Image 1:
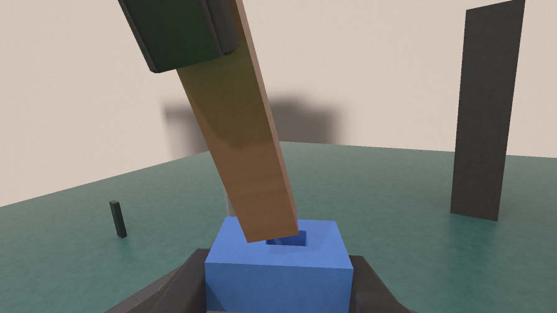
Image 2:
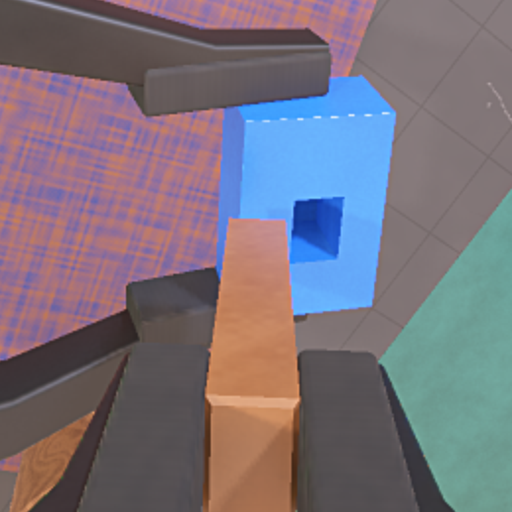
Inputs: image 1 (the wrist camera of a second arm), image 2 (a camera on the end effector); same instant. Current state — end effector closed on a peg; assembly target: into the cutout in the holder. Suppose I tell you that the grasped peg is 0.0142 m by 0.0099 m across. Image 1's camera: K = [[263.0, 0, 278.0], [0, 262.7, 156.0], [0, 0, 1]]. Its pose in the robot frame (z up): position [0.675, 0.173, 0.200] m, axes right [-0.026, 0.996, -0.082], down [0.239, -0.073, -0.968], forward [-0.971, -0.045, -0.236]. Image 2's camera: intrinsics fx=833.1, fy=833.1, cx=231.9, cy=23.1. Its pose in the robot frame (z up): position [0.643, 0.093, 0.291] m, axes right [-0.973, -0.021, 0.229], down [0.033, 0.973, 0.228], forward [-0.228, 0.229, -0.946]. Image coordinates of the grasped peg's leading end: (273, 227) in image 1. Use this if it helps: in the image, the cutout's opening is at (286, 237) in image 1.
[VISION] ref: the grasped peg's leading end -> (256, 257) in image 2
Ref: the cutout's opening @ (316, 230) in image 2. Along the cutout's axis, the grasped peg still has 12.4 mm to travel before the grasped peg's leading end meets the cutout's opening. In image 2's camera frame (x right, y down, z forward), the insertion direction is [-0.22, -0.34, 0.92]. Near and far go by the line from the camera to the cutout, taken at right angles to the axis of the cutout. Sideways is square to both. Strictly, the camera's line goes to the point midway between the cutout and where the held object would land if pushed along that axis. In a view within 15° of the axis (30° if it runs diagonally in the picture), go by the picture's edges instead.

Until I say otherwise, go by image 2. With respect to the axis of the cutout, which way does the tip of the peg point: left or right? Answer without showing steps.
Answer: right
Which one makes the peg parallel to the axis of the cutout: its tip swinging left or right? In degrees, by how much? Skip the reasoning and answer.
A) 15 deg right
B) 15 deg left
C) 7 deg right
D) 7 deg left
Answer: D
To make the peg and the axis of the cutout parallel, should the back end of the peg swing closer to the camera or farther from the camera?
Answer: farther
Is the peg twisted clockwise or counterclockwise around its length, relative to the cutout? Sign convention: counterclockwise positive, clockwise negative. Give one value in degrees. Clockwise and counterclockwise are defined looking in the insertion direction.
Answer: 0
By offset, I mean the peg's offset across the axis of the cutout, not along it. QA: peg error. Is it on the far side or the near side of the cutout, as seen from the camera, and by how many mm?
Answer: Near side, 11 mm
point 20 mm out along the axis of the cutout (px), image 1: (289, 184)
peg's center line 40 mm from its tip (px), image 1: (229, 92)
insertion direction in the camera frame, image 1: [-0.03, 0.97, 0.25]
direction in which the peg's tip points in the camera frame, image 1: [0.23, 0.85, 0.48]
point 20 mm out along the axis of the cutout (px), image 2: (352, 295)
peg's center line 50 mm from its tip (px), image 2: (252, 413)
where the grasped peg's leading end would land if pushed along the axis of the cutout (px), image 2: (240, 218)
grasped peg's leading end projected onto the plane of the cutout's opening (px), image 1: (272, 264)
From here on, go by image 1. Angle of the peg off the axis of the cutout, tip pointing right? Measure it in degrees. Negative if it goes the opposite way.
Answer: 15
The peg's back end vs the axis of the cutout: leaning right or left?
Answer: left
